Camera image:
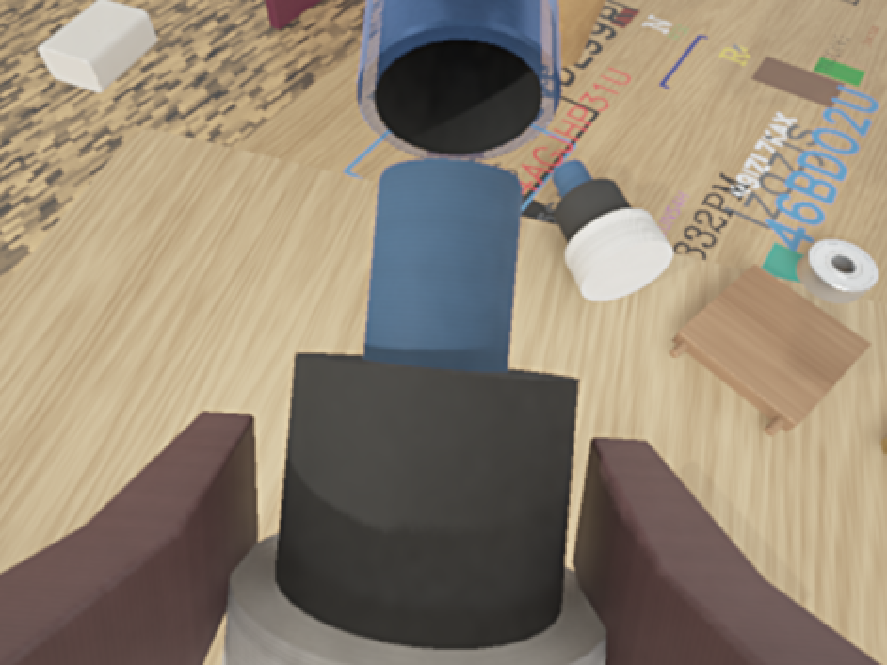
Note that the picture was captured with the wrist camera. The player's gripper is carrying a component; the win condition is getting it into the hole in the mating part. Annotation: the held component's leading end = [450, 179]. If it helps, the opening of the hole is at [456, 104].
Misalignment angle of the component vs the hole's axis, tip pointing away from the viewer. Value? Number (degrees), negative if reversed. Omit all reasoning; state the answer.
-19

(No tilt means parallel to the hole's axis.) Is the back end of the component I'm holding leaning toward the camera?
No.

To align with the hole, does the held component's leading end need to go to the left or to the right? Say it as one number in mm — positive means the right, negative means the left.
0.4

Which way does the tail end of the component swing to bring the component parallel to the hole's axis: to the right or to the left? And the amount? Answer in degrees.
2° right

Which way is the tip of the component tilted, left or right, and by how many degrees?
Right, 2 degrees

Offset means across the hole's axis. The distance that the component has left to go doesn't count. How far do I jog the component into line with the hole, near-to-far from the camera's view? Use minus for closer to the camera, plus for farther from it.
-5.6 mm

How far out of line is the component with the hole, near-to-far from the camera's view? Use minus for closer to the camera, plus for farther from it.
+5.6 mm
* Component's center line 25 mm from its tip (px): [432, 396]
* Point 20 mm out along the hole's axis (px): [450, 268]
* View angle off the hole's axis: 50°
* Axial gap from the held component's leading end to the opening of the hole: 6.0 mm
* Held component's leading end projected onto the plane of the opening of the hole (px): [452, 136]
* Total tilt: 19°
